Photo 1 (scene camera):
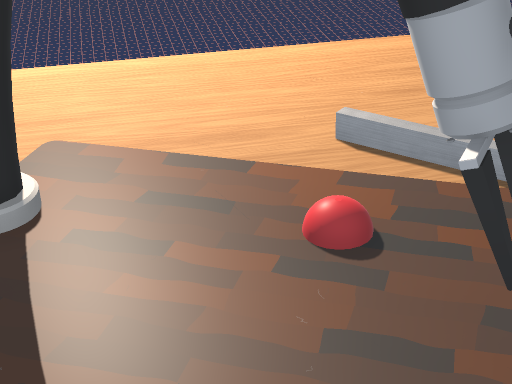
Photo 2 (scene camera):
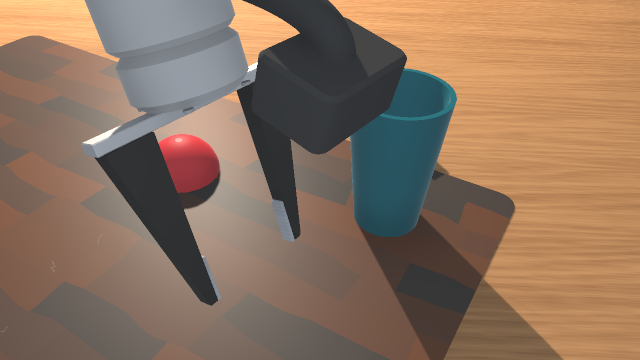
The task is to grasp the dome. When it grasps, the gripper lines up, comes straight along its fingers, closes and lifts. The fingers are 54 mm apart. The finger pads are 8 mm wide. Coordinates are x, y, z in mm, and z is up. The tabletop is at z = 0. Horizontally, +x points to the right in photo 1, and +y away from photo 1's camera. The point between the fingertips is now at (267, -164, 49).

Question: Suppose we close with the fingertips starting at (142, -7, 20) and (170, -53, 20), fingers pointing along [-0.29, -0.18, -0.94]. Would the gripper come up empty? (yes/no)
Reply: yes
